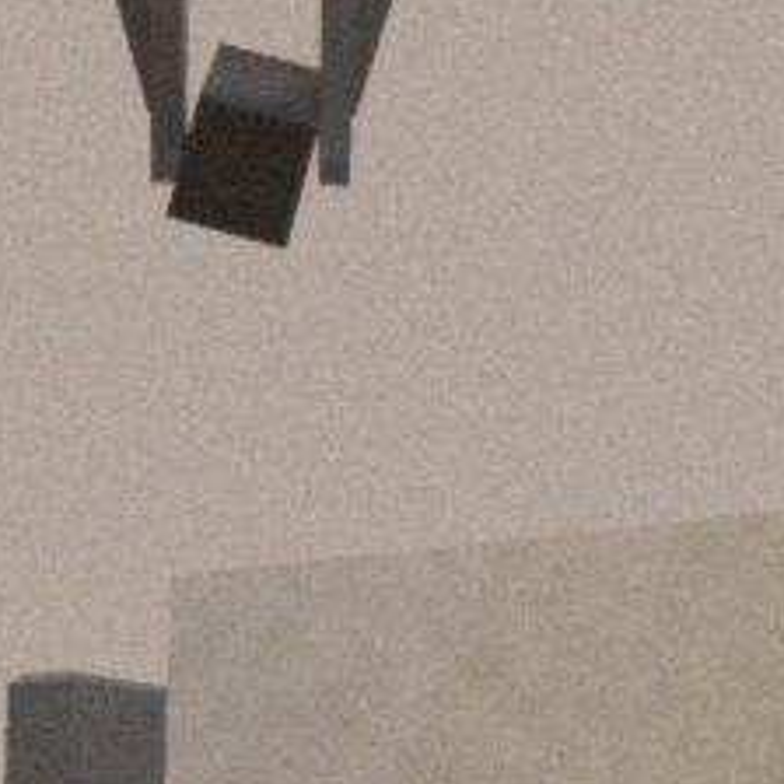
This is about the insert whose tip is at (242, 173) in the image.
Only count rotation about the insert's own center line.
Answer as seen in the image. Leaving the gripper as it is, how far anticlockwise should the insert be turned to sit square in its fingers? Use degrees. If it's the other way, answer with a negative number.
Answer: 14
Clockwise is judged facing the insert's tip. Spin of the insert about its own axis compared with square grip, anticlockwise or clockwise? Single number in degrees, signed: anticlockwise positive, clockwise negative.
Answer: -14
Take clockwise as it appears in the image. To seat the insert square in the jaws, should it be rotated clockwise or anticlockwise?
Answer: Anticlockwise
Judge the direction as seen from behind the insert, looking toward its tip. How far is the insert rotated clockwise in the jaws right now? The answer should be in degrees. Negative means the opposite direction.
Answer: -14
